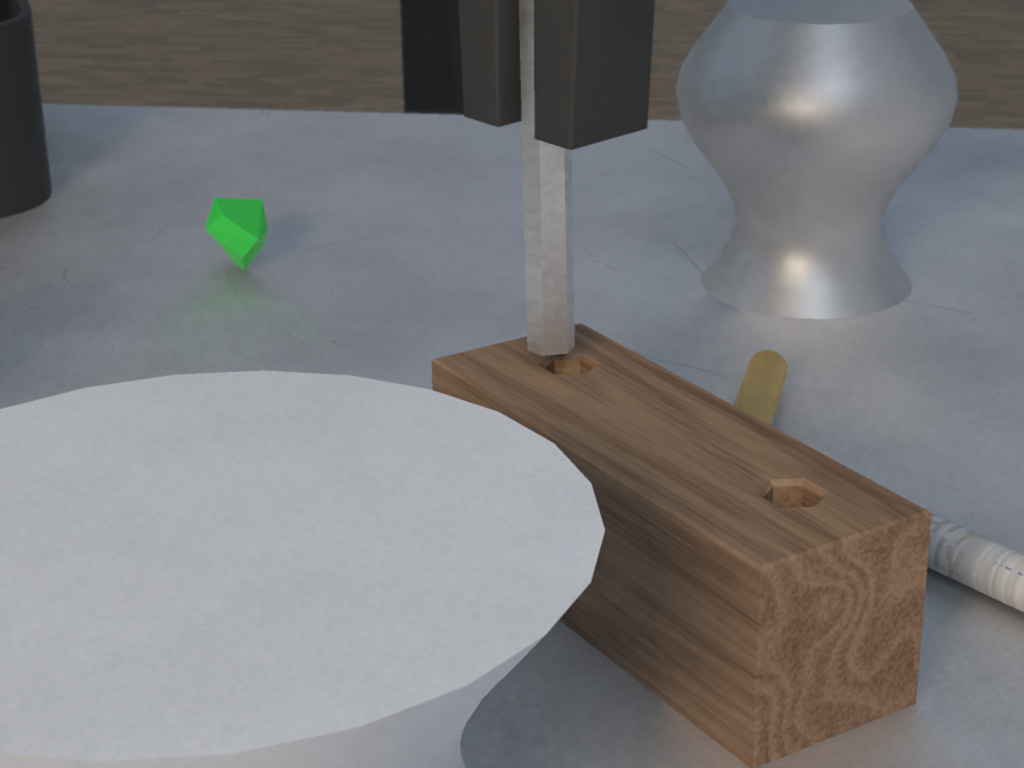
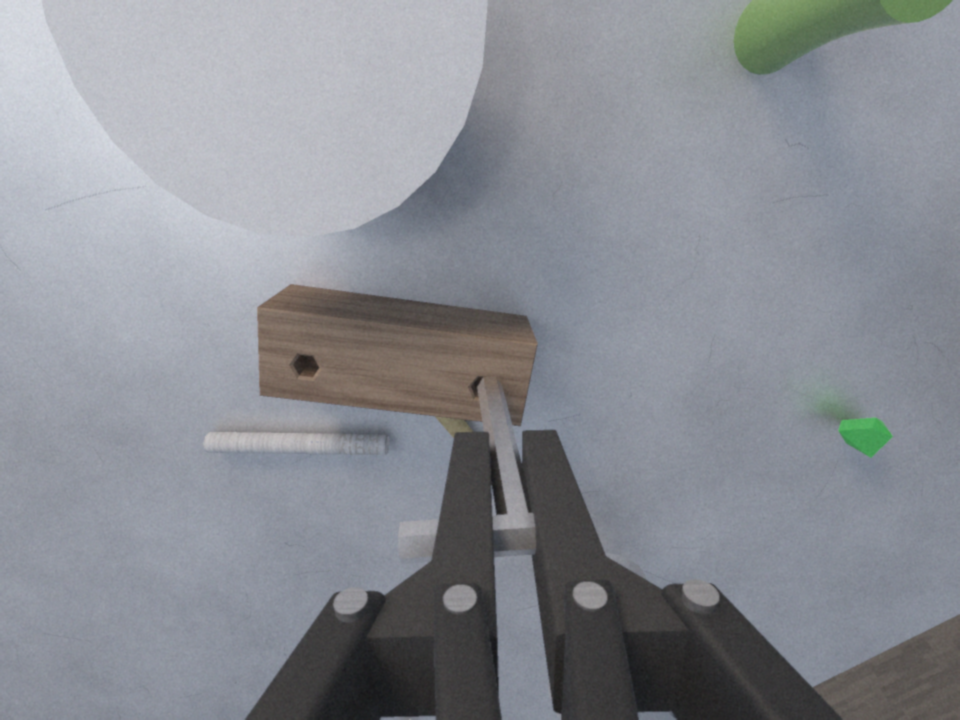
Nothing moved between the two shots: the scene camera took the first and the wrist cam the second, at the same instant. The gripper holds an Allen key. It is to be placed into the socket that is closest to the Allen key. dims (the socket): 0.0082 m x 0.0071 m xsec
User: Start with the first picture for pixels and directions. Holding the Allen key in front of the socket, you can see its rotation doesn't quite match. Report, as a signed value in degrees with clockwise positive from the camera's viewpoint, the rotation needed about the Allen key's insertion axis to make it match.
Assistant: +10 degrees

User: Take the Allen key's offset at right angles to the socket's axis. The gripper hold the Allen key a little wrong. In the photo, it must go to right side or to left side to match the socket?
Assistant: Right side

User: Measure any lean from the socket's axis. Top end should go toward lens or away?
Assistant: toward

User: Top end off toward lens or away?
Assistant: away
